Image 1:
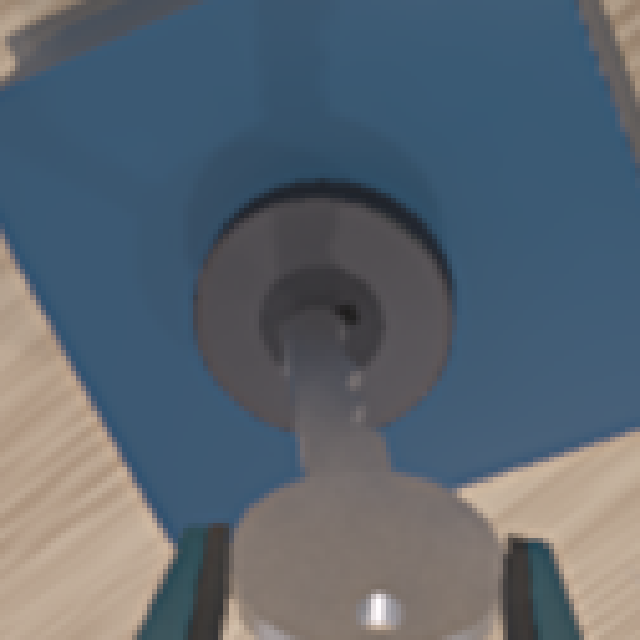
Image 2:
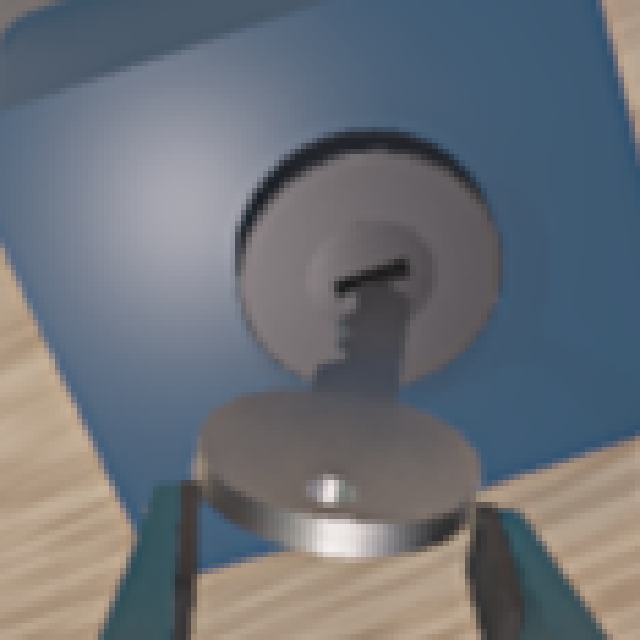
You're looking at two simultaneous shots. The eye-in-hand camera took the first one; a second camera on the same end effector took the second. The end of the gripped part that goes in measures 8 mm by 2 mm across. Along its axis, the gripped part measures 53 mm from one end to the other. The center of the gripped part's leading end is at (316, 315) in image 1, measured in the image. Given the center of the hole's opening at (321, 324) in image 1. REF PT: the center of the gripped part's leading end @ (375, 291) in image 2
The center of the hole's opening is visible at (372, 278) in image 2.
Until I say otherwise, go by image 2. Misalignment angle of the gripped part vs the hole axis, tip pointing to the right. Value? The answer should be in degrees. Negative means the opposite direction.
8.9
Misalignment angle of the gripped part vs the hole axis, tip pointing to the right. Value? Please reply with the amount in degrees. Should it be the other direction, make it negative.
8.9
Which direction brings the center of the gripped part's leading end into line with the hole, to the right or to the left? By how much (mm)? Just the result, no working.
0 mm
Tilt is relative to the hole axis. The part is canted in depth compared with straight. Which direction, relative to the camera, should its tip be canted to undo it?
Toward the camera
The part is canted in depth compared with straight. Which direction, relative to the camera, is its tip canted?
Away from the camera
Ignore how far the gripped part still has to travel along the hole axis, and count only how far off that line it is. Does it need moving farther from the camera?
No.
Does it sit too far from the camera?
Yes.
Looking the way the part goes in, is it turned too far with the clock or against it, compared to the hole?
With it
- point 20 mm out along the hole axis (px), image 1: (300, 410)
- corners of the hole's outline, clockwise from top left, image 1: (282, 326), (352, 301), (361, 321), (291, 345)
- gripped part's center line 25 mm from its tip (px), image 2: (355, 386)
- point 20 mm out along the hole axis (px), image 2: (395, 377)
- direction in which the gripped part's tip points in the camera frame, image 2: [0.17, -0.24, 0.96]
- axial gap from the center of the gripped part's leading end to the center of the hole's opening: 1 mm
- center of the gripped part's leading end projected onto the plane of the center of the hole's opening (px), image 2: (375, 289)
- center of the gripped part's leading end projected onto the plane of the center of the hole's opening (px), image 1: (317, 313)
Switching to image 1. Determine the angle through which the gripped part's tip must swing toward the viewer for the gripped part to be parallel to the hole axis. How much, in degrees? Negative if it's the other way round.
-4.5
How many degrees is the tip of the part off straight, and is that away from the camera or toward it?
4.5°, toward the camera
